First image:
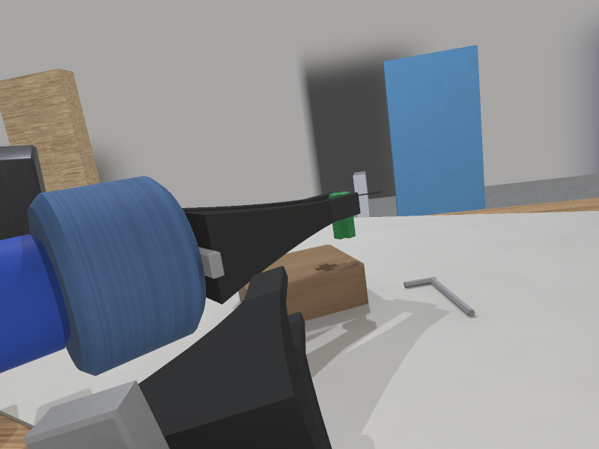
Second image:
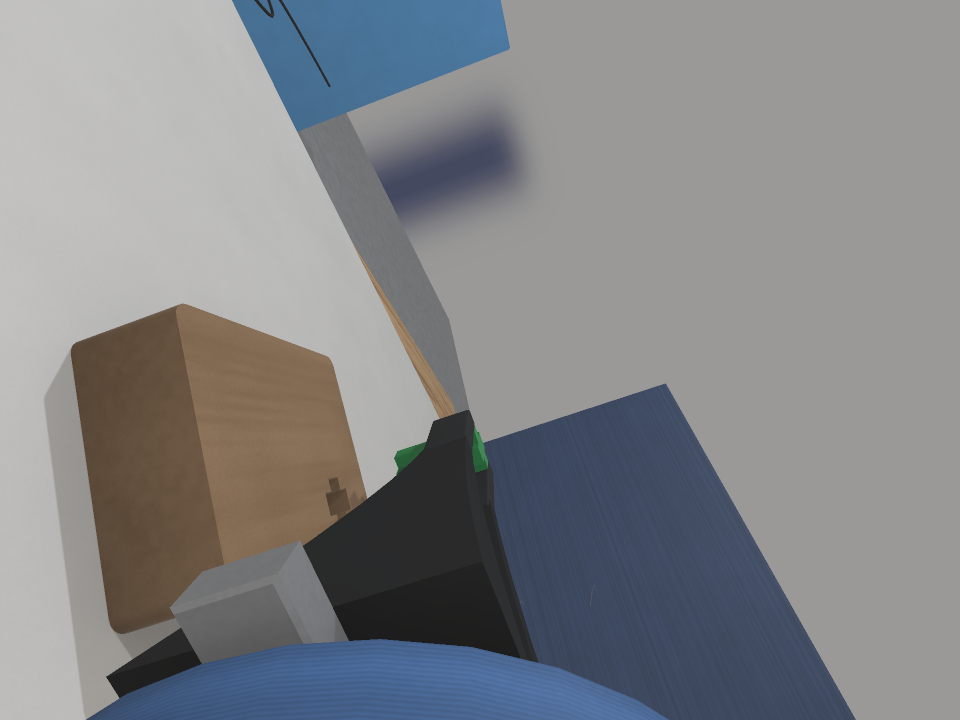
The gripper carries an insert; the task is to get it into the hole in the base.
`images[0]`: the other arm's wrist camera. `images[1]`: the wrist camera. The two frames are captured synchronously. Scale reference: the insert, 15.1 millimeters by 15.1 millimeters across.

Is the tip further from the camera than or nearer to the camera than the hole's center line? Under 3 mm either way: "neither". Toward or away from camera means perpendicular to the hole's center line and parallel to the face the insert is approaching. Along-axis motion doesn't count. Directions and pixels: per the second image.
further
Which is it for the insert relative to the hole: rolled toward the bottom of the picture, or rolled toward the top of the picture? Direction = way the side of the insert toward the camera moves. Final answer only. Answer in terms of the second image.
down
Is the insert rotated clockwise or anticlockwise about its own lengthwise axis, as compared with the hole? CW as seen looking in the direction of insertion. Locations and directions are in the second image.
anticlockwise
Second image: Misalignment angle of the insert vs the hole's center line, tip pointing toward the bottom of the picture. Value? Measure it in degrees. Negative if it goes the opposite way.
0
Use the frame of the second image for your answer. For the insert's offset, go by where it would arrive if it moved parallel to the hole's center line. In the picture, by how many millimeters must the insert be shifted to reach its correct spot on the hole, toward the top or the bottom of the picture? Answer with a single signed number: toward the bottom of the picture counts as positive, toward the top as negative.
+2.9 mm
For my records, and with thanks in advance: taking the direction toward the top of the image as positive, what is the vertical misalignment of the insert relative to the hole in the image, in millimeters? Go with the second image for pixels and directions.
+2.9 mm
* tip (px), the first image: [344, 236]
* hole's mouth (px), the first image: [326, 267]
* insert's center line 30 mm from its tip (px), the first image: [339, 195]
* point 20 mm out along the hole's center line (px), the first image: [323, 239]
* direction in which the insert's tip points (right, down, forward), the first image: [0.14, 0.97, 0.21]
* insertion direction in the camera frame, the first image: [0.14, 0.97, 0.21]
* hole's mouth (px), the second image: [339, 501]
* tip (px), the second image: [403, 472]
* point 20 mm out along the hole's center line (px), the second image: [394, 483]
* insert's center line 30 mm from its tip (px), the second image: [478, 447]
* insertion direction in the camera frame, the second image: [-0.94, 0.32, 0.07]
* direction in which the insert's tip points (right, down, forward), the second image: [-0.94, 0.32, 0.07]
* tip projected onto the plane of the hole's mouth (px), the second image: [357, 487]
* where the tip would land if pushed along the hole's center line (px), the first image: [347, 260]
